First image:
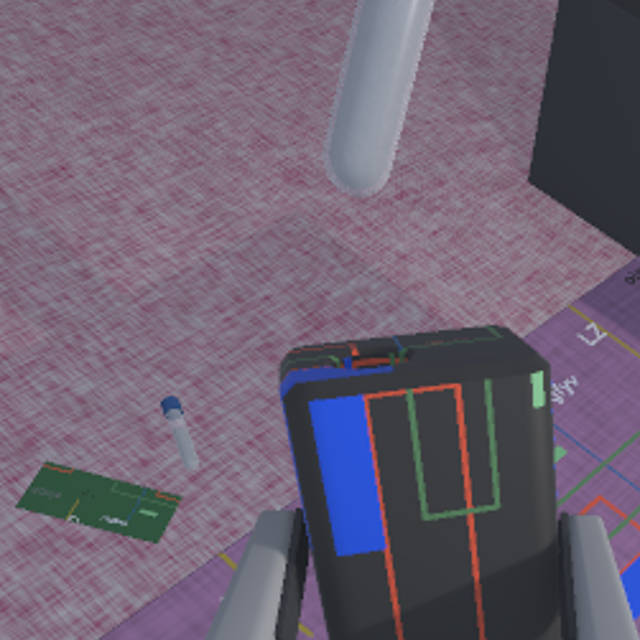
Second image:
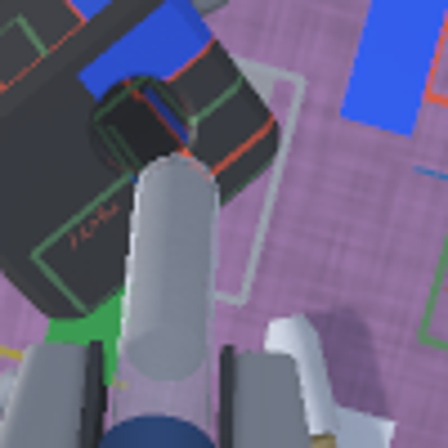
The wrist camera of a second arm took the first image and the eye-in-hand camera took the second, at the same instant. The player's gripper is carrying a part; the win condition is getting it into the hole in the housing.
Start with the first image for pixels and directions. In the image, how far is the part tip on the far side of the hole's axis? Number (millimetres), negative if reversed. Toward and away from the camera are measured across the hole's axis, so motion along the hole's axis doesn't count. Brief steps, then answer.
The first image: tip at (348,194), hole at (371,357)
The second image: tip at (179,173), hole at (143,127)
Let g be the gap along the axis, d the offset away from the first image's camera, and s the offset to the right in the first image
s ≈ 0.2 mm
In the first image it looks 19.9 mm out along the axis: 0.98 g + 0.22 d = 19.9
In the second image it looks 5.7 mm out along the axis: 0.36 g + 0.93 d - 0.05 s = 5.7
Solving: g = 20.7 mm, d = -1.9 mm
=> -1.9

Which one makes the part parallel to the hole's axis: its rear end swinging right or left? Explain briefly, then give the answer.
Tip at (348,194)
20 mm back along its center line: (391,19)
If it were straight, that would be at (321,2)
The difference has a component of 68.5 px right
At about 8.69 px/mm, that's 68.5 / 8.69 = 7.9 mm
Its rear end leans asin(7.9 / 20) = 23° that way, so its tip points left
=> left

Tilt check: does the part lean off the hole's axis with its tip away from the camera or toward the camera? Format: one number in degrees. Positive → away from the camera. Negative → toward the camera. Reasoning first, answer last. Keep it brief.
If it were straight, the part would be seen about 87° from end-on
It's seen about 92° from end-on
Its rear end leans 92 - 87 = 5° away from the camera, so its tip points toward the camera
=> -5

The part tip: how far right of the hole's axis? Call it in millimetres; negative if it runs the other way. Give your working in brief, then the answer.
Tip at (348,194), hole at (371,357)
Gap along the axis ≈ 20.8 mm
Pushed straight in, it lands at (372,360)
Its miss has a component of 1.2 px right
Scale that way ≈ 7.36 px/mm
Offset = 1.2 / 7.36 = 0.2 mm
=> 0.2

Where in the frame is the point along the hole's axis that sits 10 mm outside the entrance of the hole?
(360,281)

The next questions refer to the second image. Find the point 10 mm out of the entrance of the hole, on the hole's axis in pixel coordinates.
(164,154)

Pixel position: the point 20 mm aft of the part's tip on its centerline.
(169,300)

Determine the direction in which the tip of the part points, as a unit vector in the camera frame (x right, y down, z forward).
[-0.04, -0.73, 0.68]

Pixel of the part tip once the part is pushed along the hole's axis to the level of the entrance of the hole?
(133,115)
